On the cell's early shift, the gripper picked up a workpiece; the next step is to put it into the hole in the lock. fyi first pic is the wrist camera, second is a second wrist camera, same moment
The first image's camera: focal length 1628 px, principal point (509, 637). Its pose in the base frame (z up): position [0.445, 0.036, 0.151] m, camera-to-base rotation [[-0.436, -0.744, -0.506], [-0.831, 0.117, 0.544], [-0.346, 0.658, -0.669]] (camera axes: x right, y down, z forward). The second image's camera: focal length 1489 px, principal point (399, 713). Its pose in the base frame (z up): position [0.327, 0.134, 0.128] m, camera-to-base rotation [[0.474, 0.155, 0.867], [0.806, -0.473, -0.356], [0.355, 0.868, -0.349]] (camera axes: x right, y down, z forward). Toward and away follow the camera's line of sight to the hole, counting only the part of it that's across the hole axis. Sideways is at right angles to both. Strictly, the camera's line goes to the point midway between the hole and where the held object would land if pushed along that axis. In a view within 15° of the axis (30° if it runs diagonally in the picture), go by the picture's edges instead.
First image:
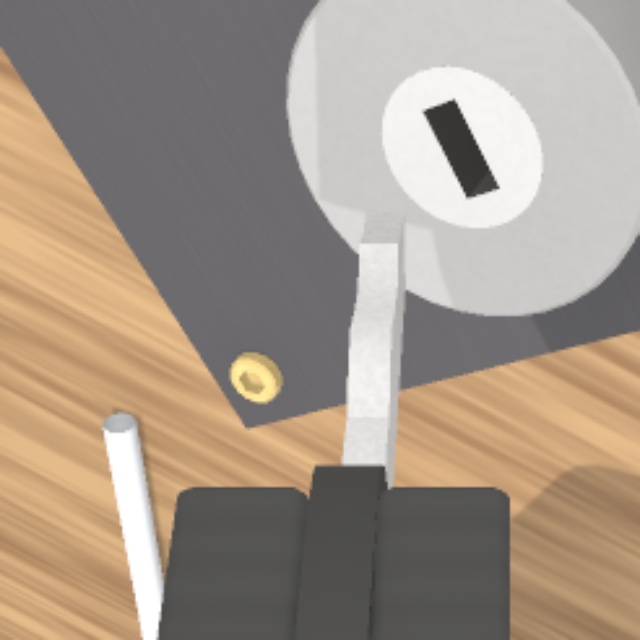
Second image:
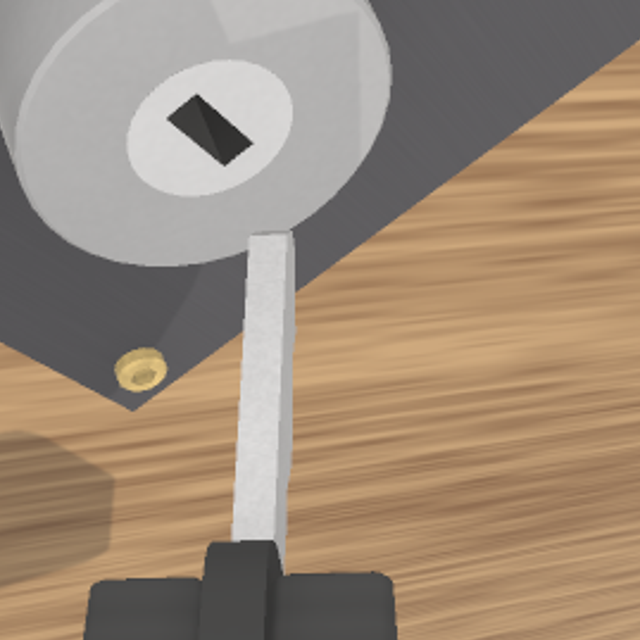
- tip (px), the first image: (385, 224)
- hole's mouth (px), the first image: (461, 149)
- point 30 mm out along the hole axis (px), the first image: (291, 361)
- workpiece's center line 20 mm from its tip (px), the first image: (371, 417)
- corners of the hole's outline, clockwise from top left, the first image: (422, 110), (455, 98), (499, 188), (467, 198)
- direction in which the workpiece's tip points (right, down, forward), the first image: [0.00, -0.78, 0.62]
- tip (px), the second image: (275, 241)
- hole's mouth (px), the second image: (210, 130)
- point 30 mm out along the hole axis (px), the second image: (344, 446)
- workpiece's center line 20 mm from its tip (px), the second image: (265, 460)
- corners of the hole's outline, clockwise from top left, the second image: (165, 118), (196, 92), (254, 143), (224, 166)
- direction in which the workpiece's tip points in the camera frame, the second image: [0.00, -0.88, 0.47]
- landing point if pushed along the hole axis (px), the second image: (225, 124)
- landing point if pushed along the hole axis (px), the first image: (447, 149)
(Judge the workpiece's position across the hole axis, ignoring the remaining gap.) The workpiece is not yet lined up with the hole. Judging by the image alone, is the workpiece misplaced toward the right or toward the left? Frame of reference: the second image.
Toward the right
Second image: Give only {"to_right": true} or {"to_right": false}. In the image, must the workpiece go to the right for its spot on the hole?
{"to_right": false}
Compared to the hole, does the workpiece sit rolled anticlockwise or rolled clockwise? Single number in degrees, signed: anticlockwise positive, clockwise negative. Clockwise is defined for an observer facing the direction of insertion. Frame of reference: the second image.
-29
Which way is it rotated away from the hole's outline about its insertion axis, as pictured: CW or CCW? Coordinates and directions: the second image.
CW
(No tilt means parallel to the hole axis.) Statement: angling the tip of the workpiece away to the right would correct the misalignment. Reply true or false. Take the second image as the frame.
false
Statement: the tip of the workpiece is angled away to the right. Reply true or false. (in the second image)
true
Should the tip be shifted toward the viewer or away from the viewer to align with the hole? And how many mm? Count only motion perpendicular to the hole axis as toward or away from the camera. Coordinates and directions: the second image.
0 mm
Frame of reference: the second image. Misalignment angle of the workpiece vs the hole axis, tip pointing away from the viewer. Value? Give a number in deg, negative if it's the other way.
10
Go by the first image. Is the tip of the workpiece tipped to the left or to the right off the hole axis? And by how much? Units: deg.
left, 20°
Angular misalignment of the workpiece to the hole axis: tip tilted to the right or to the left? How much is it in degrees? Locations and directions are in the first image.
left, 20°
